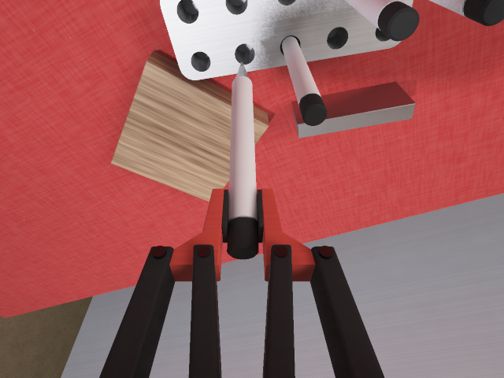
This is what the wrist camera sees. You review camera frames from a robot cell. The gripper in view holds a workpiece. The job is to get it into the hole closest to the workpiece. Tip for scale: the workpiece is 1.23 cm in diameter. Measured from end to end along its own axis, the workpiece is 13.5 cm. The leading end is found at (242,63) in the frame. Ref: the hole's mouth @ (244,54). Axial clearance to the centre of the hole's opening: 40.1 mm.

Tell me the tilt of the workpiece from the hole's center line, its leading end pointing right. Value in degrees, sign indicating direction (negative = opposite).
0

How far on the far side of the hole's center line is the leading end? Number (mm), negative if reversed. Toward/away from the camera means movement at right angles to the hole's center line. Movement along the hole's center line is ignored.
-7.8

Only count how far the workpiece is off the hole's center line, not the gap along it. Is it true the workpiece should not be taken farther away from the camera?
No

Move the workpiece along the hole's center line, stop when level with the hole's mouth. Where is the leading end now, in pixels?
(242,43)

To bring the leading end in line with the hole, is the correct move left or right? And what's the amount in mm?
Right, 1.9 mm

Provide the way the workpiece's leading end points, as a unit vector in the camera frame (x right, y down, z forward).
[-0.01, -0.80, 0.60]

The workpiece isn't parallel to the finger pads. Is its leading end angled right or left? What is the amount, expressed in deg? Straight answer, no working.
0 degrees

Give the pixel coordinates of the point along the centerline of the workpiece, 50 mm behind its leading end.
(242,111)

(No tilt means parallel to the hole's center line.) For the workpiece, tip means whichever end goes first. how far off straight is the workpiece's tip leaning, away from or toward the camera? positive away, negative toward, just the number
-10°

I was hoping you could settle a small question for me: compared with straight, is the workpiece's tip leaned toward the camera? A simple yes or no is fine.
Yes

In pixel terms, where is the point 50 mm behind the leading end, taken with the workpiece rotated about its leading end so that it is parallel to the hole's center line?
(241,97)
